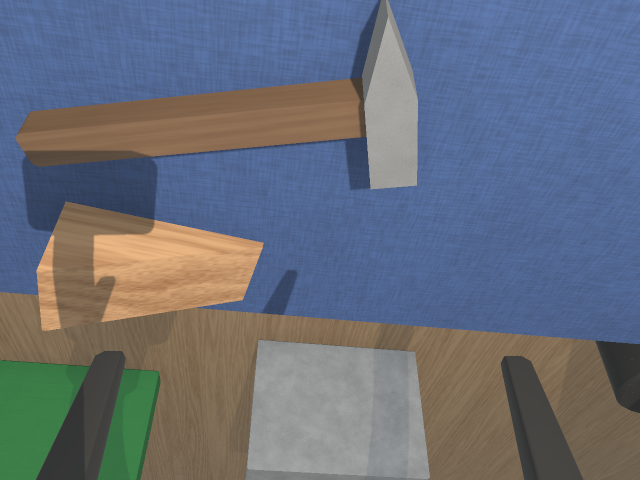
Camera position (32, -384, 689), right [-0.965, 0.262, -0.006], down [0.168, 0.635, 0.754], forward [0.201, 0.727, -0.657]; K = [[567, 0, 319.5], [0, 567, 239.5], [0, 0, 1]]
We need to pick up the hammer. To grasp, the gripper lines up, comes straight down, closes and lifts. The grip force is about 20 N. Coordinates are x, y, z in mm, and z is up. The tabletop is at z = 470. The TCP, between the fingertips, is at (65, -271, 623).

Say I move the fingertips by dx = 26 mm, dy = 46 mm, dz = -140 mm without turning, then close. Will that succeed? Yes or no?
No

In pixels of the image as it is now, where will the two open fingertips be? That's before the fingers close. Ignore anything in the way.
(195, 141) and (385, 144)

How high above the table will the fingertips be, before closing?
13 mm
